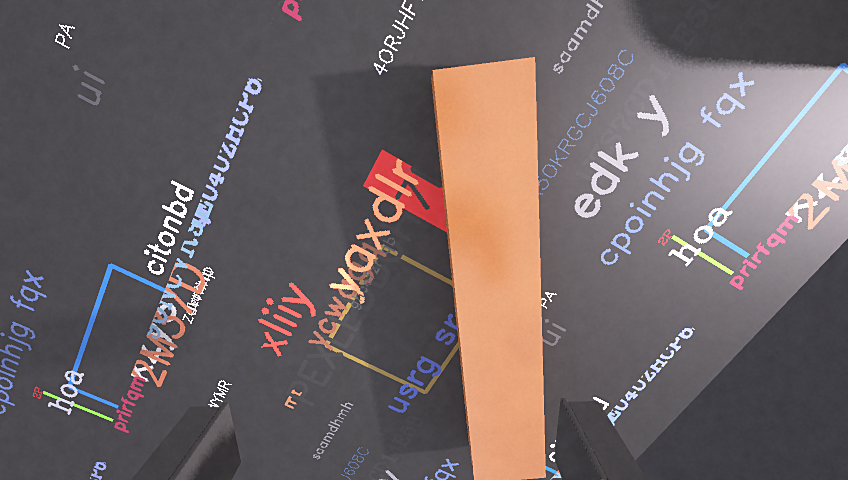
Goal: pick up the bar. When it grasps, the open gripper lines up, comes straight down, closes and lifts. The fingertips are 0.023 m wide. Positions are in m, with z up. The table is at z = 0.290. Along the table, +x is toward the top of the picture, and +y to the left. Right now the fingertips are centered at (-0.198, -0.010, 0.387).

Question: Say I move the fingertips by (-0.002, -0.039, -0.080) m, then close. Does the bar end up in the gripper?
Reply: Yes.
